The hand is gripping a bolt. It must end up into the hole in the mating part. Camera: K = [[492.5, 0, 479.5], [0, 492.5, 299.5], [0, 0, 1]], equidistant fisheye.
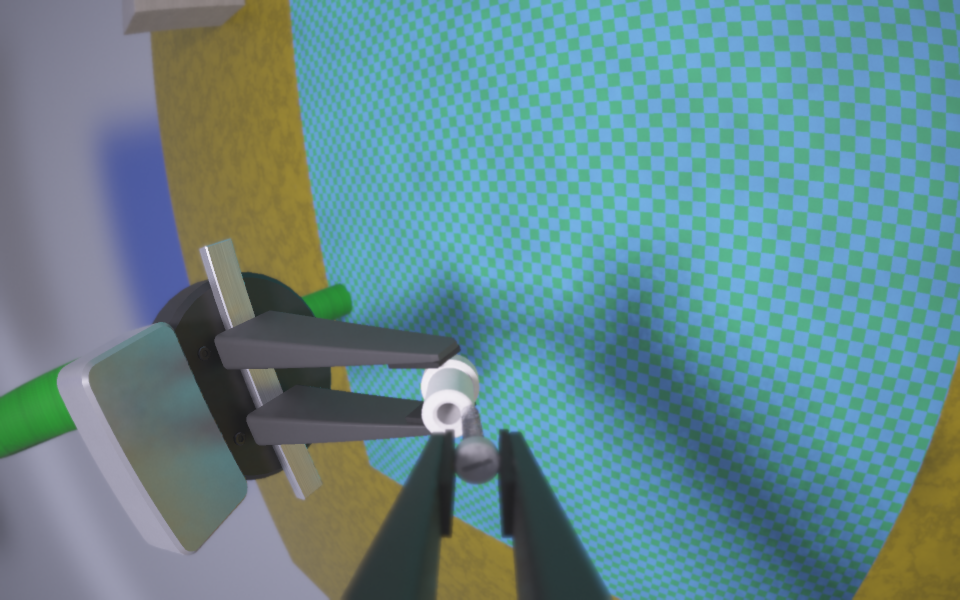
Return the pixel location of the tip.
[469, 413]

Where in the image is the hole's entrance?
[448, 415]

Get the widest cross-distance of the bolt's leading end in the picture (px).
18 px

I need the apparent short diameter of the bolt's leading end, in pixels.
17 px

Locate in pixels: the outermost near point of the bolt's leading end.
[469, 405]

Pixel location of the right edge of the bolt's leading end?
[479, 413]

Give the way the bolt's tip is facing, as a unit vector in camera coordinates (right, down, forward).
[-0.07, -0.11, 0.99]

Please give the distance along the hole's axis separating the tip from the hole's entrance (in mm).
3 mm

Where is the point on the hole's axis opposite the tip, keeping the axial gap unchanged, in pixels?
[448, 420]

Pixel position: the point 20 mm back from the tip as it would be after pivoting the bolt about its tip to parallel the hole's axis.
[471, 459]

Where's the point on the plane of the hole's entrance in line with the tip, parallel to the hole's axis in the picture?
[469, 408]

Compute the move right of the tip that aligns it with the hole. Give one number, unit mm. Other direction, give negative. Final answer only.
-4

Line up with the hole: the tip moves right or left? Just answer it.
left

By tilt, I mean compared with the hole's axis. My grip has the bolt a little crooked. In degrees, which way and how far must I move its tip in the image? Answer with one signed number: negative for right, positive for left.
-2°

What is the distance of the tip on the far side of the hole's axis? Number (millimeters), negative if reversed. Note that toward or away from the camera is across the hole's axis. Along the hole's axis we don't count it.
-2

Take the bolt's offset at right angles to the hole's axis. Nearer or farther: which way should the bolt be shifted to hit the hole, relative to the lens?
Farther

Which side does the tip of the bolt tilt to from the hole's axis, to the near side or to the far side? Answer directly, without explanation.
far side

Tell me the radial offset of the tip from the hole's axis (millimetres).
5 mm
